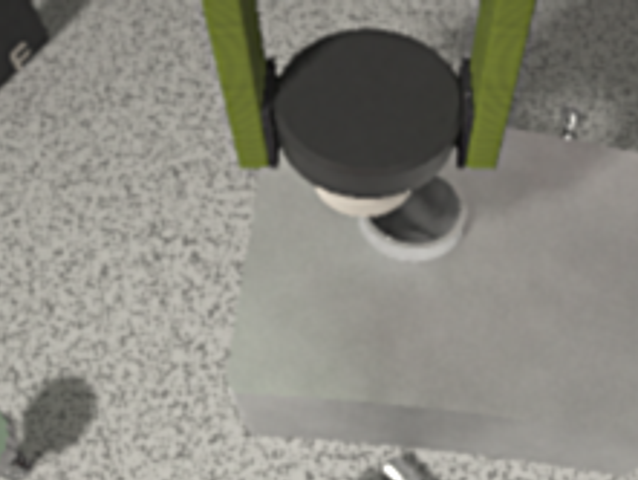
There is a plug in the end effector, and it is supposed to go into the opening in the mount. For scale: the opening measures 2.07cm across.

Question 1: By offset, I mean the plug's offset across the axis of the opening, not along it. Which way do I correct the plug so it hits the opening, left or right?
right
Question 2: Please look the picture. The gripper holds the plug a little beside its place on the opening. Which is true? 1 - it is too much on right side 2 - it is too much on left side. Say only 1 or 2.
2
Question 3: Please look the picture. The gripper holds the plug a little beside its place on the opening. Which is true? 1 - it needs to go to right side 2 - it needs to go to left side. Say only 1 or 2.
1
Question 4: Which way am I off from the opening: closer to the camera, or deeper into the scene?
Closer to the camera.
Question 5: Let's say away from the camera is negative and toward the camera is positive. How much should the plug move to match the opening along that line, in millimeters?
-11.6 mm
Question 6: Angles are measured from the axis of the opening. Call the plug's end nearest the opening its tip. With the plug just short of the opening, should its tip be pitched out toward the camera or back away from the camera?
Out toward the camera
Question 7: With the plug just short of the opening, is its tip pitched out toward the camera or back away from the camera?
Back away from the camera
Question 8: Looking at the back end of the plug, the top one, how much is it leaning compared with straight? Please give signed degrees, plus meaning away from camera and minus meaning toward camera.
-10°
